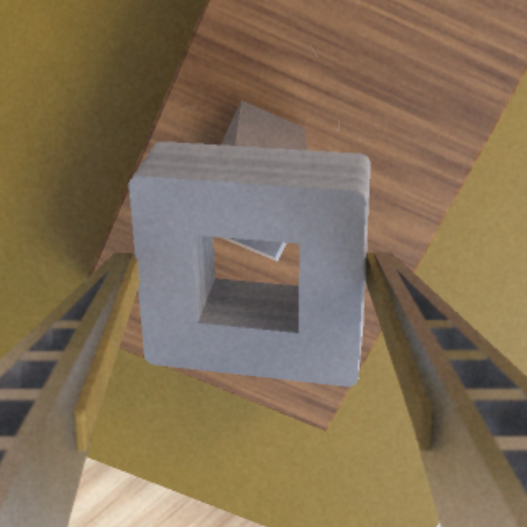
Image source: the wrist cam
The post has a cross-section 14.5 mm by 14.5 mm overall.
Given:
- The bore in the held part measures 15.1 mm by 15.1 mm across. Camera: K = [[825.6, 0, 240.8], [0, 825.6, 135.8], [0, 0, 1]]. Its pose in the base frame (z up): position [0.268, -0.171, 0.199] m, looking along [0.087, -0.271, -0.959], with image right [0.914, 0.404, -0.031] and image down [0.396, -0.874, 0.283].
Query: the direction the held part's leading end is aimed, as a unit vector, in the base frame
[0.09, 0.19, -0.98]
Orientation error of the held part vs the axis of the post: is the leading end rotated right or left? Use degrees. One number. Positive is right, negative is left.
+9
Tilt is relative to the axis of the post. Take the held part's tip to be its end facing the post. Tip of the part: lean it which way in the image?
Left
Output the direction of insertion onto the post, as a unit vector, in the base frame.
[0.00, 0.00, -1.00]
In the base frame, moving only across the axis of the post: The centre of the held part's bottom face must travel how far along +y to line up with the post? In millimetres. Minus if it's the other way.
+0.7
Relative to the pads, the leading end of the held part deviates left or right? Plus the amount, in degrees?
Right, 11°
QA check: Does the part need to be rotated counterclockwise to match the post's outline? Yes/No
No
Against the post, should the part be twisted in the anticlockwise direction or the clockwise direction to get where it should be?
clockwise
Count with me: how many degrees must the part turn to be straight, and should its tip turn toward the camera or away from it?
8 degrees, away from the camera.
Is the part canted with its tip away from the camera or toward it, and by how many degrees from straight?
Tip toward the camera, 8°
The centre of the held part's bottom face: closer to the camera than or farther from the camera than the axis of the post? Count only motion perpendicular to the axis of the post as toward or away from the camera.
Farther
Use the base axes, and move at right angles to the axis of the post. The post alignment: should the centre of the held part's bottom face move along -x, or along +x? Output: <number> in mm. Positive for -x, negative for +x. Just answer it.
+1.2
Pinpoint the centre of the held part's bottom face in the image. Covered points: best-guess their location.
(260, 241)
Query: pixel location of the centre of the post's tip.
(256, 211)
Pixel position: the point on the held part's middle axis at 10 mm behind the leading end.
(248, 277)
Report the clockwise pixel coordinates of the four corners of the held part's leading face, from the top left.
(152, 140), (371, 153), (362, 337), (165, 317)
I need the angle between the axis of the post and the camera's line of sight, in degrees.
22°
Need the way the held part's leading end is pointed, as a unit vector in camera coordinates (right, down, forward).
[0.19, -0.41, 0.89]
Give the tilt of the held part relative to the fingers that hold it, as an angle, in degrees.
15°
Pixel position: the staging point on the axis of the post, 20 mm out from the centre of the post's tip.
(254, 262)
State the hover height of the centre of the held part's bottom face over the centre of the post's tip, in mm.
9.9 mm
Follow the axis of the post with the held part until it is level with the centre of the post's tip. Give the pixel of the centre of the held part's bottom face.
(261, 217)
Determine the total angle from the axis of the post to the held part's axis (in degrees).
12°
